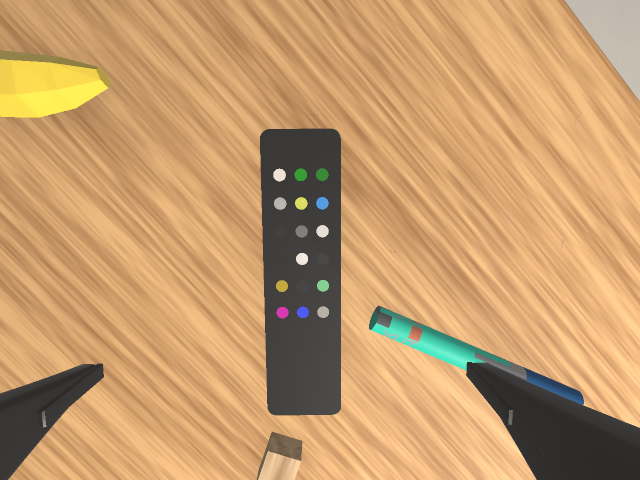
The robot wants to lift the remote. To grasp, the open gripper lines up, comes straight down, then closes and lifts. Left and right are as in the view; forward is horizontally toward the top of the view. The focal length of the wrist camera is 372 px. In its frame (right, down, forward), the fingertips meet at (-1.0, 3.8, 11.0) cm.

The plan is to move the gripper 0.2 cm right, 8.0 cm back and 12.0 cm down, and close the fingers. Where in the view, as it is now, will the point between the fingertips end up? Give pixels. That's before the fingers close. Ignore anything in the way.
(306, 399)

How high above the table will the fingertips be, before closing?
0.7 cm

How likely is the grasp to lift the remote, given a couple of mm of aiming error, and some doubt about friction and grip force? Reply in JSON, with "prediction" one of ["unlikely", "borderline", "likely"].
{"prediction": "borderline"}

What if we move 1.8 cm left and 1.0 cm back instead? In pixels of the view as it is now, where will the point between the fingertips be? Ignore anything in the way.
(226, 400)
